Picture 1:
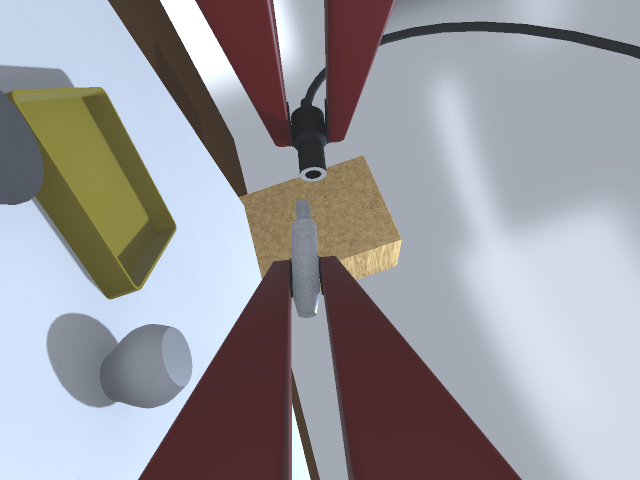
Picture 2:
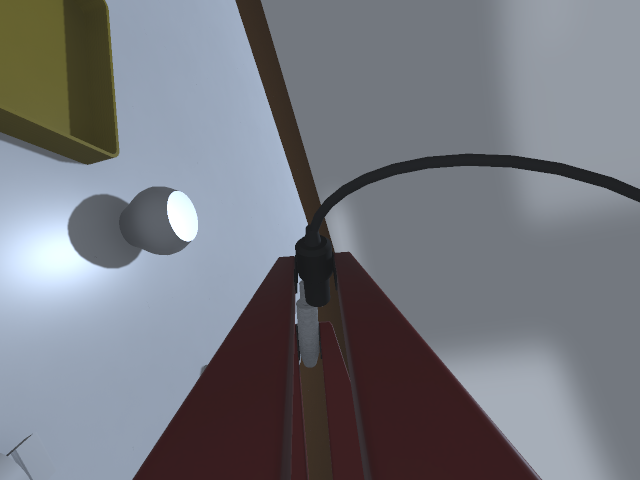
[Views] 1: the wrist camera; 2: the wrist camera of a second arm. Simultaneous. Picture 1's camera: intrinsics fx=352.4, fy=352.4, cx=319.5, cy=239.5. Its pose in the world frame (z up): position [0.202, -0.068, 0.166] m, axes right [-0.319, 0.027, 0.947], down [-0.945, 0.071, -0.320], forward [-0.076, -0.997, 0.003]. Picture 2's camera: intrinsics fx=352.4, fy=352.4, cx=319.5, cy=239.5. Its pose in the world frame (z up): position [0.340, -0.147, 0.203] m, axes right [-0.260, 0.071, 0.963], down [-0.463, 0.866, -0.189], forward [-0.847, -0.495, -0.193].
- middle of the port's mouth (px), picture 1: (313, 174)
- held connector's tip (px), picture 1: (303, 202)
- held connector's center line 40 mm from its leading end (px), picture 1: (306, 298)
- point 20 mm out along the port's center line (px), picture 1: (318, 225)
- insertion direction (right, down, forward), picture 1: [-0.10, -0.93, 0.35]
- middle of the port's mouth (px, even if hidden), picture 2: (317, 297)
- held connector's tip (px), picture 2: (305, 281)
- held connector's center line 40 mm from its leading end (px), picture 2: (309, 353)
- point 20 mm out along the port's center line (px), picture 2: (320, 331)
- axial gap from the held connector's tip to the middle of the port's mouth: 4 mm
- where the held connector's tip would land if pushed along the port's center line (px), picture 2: (304, 274)
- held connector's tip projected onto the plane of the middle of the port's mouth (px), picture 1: (302, 194)

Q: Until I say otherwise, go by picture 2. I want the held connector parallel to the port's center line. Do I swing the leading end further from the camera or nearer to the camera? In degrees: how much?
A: nearer, 10.7 degrees

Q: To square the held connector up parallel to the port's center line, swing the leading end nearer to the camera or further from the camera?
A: nearer

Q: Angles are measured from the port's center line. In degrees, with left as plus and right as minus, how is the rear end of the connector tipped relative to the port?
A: +2.5°

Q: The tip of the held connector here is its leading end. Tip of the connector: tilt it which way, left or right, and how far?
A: 2.5° to the left

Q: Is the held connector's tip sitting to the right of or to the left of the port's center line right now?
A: left

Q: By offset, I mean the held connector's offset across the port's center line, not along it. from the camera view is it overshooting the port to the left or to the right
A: to the left

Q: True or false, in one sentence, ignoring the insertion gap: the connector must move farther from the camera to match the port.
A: False, it must not move farther from the camera.

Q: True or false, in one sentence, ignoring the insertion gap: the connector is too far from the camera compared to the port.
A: True, it is too far from the camera.
